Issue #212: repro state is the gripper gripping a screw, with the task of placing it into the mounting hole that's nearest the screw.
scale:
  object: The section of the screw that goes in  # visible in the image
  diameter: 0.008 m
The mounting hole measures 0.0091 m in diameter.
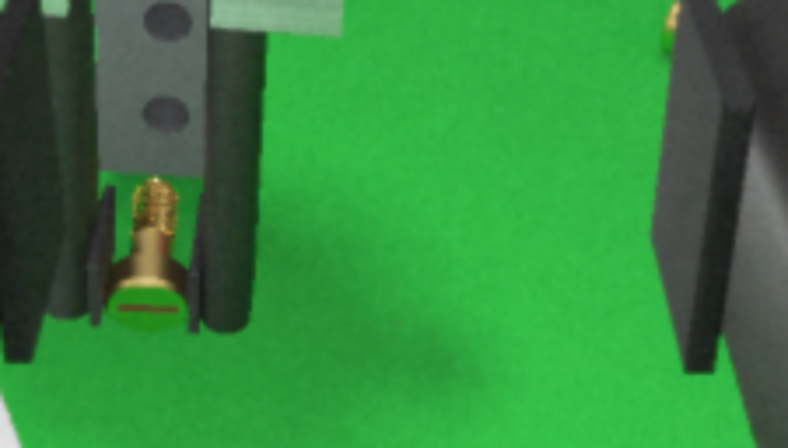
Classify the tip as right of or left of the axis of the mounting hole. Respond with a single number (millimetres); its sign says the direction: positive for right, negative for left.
+0.5

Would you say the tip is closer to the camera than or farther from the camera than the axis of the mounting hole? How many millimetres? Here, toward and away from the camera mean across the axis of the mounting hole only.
1.2 mm farther

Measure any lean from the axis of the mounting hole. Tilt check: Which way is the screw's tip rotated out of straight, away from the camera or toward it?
The tip is rotated 11° toward the camera.

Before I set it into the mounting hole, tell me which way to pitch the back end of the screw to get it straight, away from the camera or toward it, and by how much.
Toward the camera by 11°
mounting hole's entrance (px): (166, 115)
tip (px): (157, 193)
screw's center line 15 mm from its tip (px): (151, 257)
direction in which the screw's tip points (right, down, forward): [0.04, -0.74, 0.68]
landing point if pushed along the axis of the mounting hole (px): (167, 120)
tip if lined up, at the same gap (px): (154, 187)
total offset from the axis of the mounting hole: 1.3 mm
